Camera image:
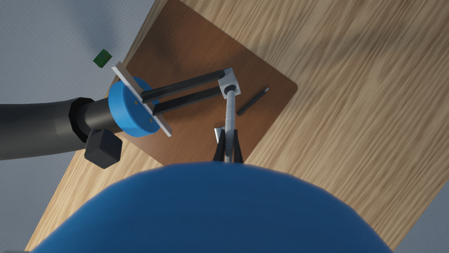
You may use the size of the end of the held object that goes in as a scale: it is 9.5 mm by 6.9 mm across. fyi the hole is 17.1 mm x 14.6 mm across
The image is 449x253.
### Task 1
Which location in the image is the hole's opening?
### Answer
(230, 90)

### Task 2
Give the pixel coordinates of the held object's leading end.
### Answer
(231, 91)

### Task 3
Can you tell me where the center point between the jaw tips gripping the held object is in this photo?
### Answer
(229, 136)

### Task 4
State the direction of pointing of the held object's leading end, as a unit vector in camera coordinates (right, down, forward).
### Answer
[0.05, -0.69, 0.73]

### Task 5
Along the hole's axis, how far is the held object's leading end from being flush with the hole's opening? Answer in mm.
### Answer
1 mm

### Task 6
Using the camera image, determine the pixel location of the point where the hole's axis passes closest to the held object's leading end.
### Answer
(230, 90)

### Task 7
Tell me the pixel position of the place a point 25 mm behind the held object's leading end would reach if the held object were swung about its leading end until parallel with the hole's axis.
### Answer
(235, 103)

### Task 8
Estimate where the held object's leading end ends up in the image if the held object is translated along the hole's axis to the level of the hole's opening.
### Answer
(231, 91)

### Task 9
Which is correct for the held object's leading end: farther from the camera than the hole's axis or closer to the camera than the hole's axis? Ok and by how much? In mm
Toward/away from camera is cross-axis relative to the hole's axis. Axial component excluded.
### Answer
2 mm farther

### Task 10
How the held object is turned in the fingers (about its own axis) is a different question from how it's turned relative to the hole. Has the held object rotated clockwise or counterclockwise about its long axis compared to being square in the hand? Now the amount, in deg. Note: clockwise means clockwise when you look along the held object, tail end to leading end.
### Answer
Can't tell exactly from this view: somewhere between 5 deg counterclockwise and 41 deg counterclockwise. A closer look or another angle would help.

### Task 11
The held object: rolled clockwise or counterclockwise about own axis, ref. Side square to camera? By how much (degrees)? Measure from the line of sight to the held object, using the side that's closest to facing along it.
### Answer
Can't tell exactly from this view: somewhere between 10 deg counterclockwise and 46 deg counterclockwise. A closer look or another angle would help.

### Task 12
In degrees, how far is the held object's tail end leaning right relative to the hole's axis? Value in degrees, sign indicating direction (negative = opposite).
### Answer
-12

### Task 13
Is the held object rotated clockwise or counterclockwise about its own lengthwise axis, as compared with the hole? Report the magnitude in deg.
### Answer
Unclear from this view: probably between 21 deg clockwise and 15 deg counterclockwise. I'd look again from closer, or from another side.
